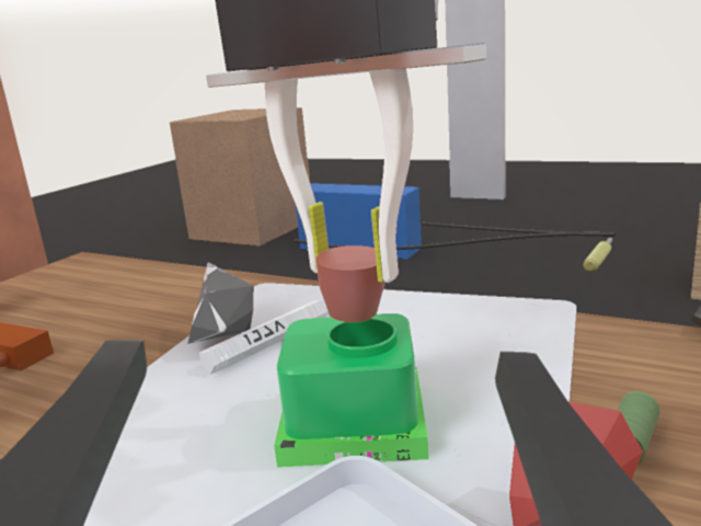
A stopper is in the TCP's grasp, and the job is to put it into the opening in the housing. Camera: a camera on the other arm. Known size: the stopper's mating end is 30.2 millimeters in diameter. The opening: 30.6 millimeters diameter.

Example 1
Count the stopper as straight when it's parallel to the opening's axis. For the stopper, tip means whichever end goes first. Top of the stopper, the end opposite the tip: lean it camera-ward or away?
Away
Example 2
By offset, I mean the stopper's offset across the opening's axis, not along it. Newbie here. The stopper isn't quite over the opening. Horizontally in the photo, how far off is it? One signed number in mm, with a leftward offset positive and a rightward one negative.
+3 mm
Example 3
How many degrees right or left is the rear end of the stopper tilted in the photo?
2.5° right.
